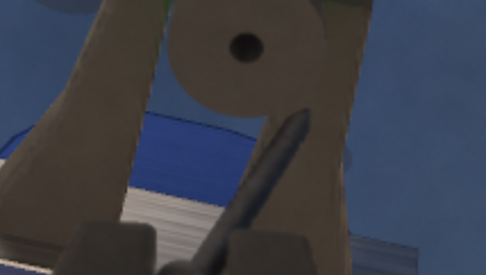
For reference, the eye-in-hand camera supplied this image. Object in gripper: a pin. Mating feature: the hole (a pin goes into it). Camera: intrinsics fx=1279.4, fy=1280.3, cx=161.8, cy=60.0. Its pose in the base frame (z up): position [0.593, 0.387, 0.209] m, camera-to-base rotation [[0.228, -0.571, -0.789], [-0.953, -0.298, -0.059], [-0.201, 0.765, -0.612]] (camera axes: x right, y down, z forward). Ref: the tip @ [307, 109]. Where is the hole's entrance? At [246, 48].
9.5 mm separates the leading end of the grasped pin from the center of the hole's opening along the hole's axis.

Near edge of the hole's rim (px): [246, 32]
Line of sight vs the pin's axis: 31°
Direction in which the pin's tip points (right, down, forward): [0.37, -0.40, 0.84]
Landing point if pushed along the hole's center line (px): [306, 66]
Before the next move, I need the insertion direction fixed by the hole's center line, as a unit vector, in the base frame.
[-0.43, 0.00, -0.90]
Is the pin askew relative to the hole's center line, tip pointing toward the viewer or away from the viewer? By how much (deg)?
1° away
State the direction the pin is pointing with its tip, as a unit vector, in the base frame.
[-0.34, -0.29, -0.89]
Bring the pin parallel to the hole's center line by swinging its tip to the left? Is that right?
Yes
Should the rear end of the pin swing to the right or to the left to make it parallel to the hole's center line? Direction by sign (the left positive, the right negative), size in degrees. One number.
-17
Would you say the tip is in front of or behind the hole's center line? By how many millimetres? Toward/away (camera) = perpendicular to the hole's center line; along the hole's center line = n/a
2.1 mm behind
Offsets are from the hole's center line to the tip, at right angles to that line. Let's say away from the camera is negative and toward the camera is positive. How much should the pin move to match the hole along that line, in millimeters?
+2.1 mm
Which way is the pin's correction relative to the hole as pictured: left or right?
Left
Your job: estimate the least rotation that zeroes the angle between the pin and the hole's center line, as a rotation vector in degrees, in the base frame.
[15, 4, -7]
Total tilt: 17°
